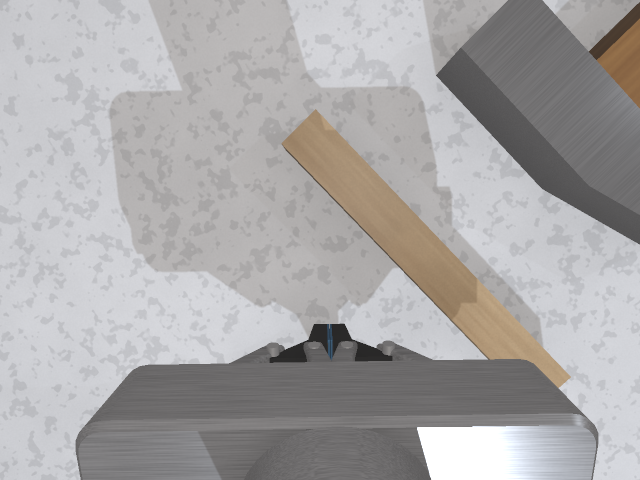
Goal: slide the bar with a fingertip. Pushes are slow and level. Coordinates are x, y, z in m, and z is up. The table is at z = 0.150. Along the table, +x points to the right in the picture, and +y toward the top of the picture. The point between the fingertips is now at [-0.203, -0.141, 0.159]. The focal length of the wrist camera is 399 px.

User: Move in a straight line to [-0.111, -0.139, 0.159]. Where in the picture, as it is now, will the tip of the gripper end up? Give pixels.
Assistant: [543, 340]

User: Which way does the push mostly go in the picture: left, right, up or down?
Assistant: right

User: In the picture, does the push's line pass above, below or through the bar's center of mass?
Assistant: Below it

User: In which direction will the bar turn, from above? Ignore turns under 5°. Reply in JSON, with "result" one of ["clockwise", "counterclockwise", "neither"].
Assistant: {"result": "counterclockwise"}

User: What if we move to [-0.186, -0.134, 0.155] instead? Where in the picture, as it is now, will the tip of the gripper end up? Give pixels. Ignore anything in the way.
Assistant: [368, 324]

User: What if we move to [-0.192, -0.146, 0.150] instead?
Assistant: [353, 346]
